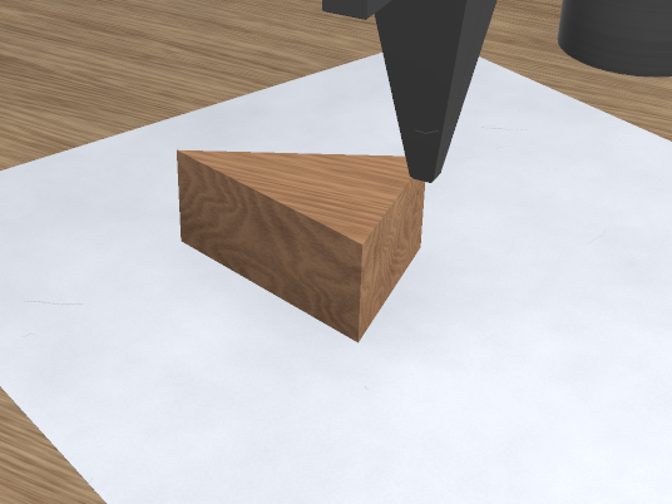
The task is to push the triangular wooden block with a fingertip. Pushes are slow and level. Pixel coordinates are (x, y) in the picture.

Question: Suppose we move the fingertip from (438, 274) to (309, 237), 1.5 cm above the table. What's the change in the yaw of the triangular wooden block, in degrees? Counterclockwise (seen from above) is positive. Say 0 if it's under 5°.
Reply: 0
